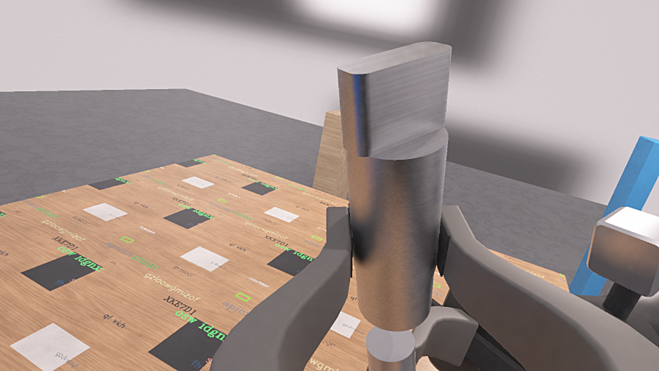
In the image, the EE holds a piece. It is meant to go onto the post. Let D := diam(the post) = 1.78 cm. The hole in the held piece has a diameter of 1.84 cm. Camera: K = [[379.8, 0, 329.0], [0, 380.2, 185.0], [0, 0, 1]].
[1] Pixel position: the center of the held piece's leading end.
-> [393, 300]

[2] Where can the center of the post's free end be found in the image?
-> [390, 341]

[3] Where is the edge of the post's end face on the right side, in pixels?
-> [414, 340]

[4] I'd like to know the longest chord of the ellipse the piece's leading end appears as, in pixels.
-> 73 px

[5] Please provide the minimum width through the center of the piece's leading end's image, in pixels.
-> 58 px

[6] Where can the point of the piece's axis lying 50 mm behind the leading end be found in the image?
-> [394, 175]

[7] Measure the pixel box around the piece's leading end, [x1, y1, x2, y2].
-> [357, 273, 430, 332]

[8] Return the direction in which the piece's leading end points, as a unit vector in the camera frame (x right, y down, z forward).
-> [0.09, 0.83, 0.55]

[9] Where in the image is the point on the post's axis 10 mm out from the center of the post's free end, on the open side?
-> [388, 320]

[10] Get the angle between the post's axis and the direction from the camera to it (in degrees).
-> 41.4 deg

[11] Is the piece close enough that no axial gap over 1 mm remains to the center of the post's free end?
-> No

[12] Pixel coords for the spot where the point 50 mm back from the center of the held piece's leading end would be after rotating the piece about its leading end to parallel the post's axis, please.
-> [385, 164]

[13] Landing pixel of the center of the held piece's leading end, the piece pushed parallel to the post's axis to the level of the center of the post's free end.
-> [396, 344]

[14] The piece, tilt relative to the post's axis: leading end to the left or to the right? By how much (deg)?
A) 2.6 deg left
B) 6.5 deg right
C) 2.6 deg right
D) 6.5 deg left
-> A

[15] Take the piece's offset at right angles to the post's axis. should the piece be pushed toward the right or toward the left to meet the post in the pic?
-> toward the left

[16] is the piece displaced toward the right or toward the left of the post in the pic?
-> toward the right

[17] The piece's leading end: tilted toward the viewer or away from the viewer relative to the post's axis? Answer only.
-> Away

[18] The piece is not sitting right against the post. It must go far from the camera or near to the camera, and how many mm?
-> Far from the camera, by 2 mm.

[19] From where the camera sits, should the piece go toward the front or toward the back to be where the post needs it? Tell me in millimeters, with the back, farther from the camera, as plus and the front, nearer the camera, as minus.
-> +2 mm

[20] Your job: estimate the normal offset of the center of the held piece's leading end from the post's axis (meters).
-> 0.003 m
